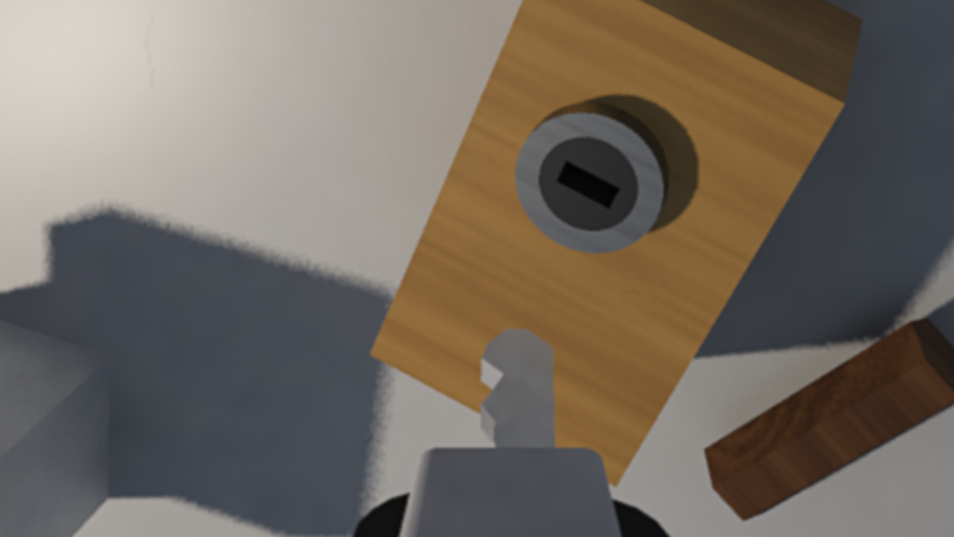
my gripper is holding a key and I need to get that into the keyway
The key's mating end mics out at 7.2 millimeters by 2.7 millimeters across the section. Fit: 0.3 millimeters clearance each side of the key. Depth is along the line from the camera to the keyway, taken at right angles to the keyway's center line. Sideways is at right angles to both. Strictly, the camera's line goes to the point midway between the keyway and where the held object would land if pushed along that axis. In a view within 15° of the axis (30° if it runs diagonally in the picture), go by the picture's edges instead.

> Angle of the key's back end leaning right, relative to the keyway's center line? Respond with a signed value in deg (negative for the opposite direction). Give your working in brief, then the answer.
Tip at (517, 340)
10 mm back along its center line: (516, 398)
If it were straight, that would be at (487, 391)
The difference has a component of 28.0 px right
At about 10.35 px/mm, that's 28.0 / 10.35 = 2.7 mm
Its back end leans asin(2.7 / 10) = 16° that way, so its tip points left
Final answer: +16
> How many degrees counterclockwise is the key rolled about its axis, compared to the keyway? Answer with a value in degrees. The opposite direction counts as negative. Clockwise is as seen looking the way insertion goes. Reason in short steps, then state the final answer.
Across its tip, its midline runs from (506, 339) to (527, 340)
Matched to the keyway, that would run from (507, 336) to (526, 343)
So it's rolled about 20° counterclockwise
Final answer: +20
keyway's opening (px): (587, 184)
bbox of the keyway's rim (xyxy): [555, 160, 620, 209]
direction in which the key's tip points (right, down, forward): [0.02, -0.48, 0.88]
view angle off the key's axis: 34°
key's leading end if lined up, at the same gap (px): (498, 331)
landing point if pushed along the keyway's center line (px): (602, 191)
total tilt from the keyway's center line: 16°
